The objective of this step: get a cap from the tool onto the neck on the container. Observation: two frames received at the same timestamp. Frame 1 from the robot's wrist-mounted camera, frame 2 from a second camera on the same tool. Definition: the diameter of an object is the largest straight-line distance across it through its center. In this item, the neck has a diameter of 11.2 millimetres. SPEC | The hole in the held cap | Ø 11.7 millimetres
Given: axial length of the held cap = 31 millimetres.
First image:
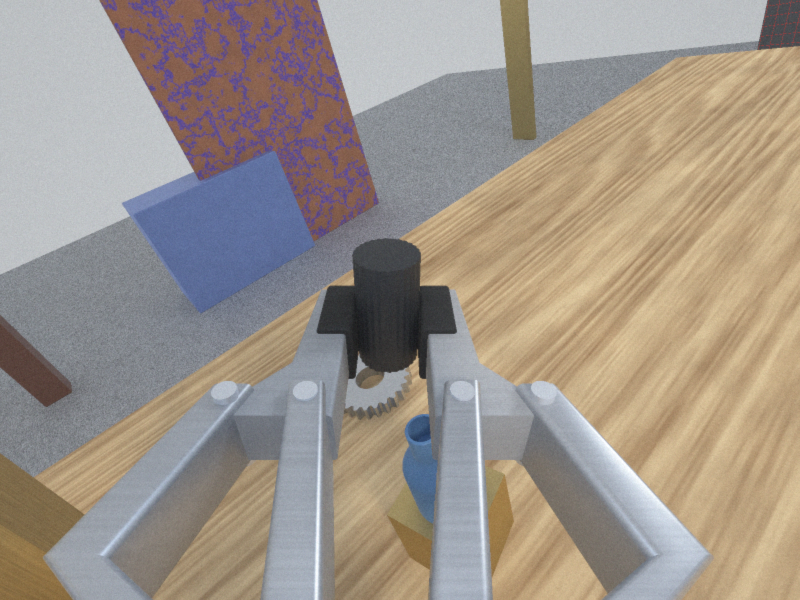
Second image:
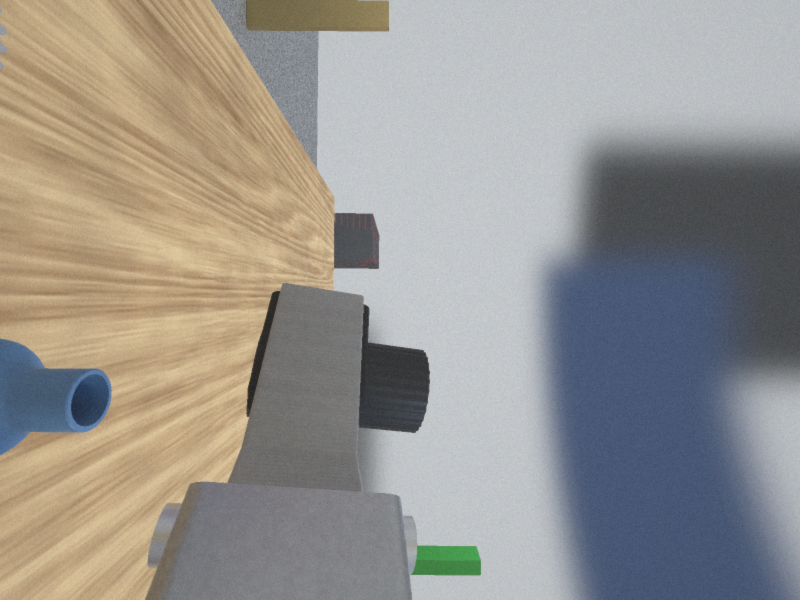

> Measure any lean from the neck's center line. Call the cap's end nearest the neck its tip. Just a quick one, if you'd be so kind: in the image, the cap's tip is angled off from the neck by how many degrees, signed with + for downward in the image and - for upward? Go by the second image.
-6°
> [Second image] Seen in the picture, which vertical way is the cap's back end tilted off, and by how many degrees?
Down, 6°
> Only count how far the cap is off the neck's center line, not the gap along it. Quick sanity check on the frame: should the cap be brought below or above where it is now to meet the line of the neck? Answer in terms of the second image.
Below
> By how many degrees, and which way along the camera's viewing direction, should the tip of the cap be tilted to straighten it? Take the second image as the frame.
13° away from the camera
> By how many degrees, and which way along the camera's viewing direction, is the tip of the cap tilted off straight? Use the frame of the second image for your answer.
13° toward the camera
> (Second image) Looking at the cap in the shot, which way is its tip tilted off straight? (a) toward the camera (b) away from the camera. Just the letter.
a
